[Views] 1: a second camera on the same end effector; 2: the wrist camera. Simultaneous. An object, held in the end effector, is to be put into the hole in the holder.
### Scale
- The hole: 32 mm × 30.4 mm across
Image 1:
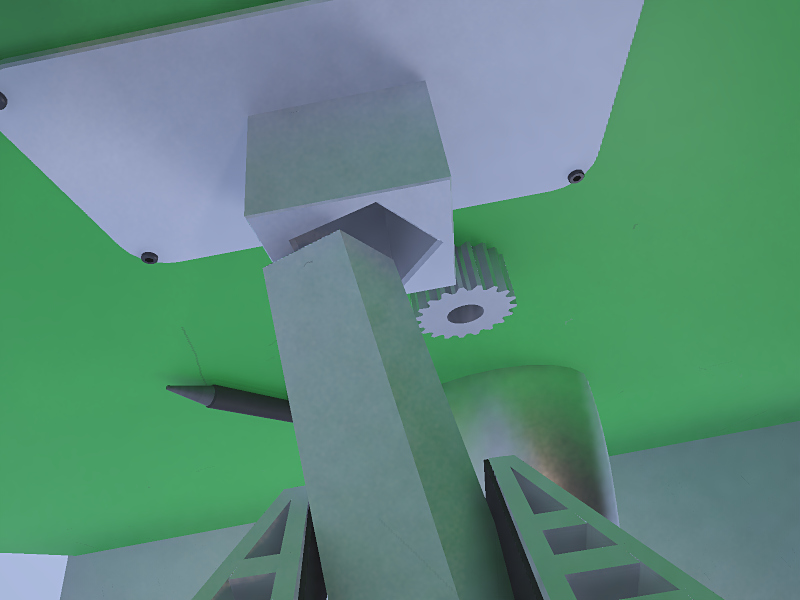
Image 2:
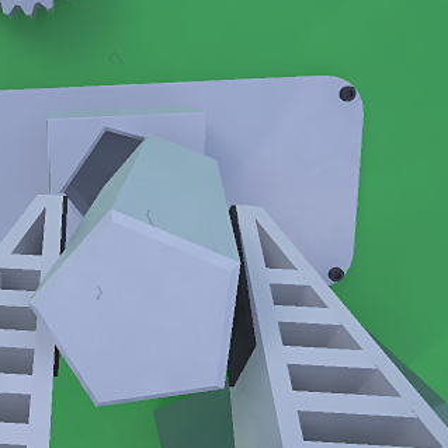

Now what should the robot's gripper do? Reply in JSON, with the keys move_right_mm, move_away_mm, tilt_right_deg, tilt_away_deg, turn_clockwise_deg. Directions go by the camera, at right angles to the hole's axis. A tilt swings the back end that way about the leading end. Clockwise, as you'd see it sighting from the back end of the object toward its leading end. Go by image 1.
{"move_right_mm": 9.1, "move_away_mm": -1.7, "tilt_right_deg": -9, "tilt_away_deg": 2, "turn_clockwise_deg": -5}
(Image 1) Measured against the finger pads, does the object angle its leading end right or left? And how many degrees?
Left, 10 degrees
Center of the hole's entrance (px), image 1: (365, 256)
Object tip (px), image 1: (327, 273)
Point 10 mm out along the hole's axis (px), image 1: (370, 293)
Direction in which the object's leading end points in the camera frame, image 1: [-0.30, -0.80, 0.52]
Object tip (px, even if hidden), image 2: (163, 190)
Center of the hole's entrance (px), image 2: (127, 190)
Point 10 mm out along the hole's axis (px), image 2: (130, 197)
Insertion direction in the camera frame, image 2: [0.04, -0.25, 0.97]
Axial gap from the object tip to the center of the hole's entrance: 2.5 mm
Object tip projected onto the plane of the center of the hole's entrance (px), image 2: (162, 188)
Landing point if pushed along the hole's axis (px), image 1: (326, 264)
